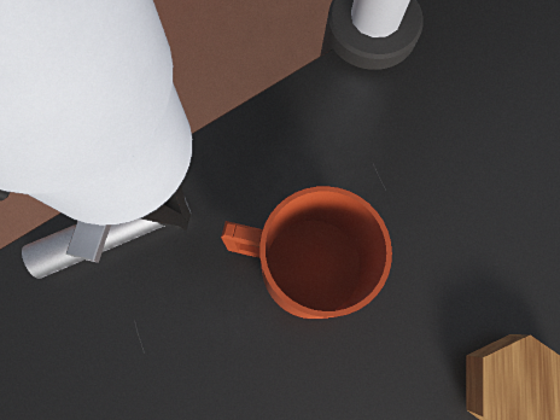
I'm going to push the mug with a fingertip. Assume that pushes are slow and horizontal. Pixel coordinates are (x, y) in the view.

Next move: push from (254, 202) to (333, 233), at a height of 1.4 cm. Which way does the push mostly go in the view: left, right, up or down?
right

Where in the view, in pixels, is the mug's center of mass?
(309, 258)

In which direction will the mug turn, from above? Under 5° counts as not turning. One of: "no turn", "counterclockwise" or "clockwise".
clockwise
